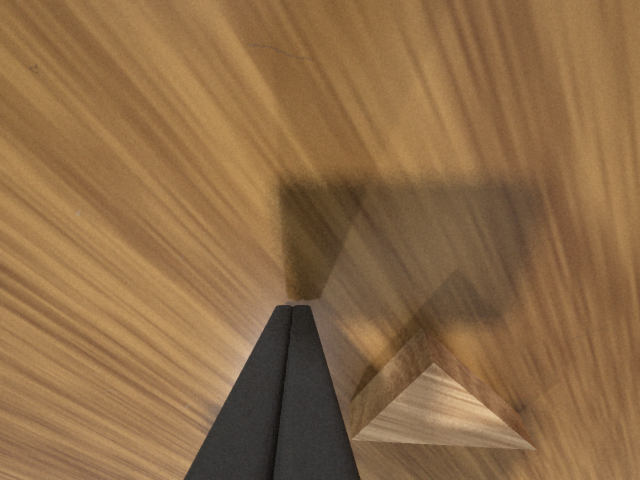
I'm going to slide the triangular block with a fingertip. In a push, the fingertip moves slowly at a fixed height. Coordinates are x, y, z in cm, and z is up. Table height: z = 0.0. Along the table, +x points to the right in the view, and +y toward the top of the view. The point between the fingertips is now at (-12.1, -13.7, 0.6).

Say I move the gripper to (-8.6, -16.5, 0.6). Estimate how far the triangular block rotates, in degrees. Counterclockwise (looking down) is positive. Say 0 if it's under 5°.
0

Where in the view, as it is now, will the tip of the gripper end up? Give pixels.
(406, 384)

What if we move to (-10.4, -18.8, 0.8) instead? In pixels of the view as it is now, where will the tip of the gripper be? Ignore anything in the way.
(347, 429)

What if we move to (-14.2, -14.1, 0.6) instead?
(221, 332)

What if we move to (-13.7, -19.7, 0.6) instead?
(260, 431)

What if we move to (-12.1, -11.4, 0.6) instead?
(291, 257)

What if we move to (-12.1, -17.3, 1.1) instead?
(298, 412)
